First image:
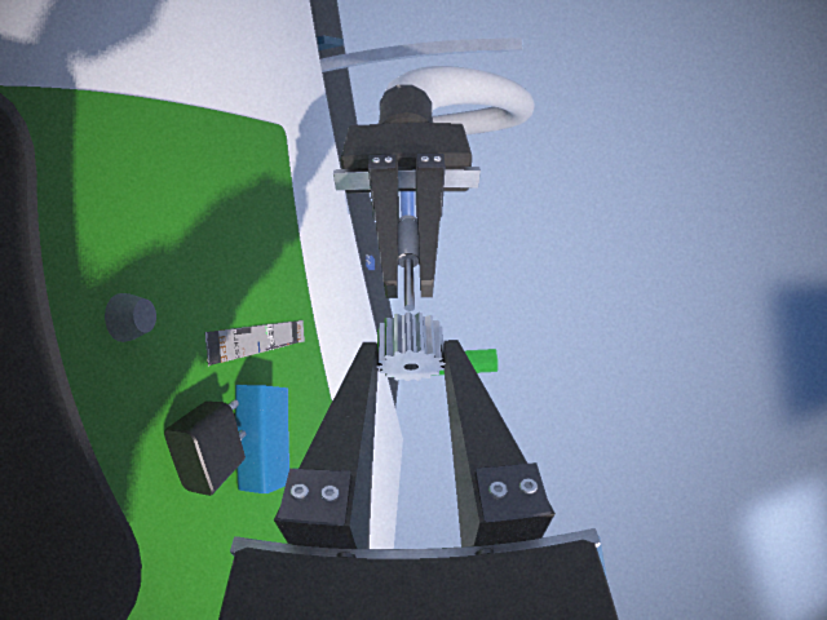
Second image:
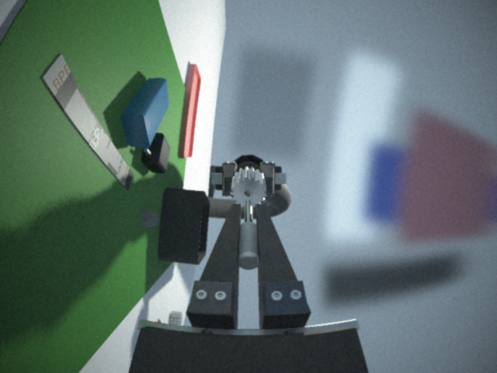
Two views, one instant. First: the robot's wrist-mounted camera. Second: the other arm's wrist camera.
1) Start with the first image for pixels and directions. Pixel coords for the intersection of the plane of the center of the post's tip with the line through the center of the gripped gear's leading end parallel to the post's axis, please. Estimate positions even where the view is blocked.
(409, 309)
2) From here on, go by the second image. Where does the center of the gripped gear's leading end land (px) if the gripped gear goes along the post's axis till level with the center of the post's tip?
(248, 200)
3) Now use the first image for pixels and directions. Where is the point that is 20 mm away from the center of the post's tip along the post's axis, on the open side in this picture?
(410, 342)
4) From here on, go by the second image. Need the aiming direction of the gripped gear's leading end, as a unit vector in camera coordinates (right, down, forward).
[-0.01, 0.50, -0.87]
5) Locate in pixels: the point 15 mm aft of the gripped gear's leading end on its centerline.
(248, 184)
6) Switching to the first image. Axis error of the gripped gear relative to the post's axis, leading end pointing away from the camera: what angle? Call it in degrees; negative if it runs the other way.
0
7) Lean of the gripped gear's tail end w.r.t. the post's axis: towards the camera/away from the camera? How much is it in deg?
0°
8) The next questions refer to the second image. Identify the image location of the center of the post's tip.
(248, 202)
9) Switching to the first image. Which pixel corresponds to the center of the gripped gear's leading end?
(410, 330)
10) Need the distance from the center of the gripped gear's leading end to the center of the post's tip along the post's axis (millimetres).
12.1 mm
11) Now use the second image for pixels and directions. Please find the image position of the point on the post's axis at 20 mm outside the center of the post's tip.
(248, 190)
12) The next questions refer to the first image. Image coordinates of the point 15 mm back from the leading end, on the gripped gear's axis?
(410, 357)
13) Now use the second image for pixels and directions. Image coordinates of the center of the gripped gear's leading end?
(248, 193)
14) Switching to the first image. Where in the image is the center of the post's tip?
(409, 308)
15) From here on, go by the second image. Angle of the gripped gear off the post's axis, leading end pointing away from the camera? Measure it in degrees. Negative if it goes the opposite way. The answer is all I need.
0
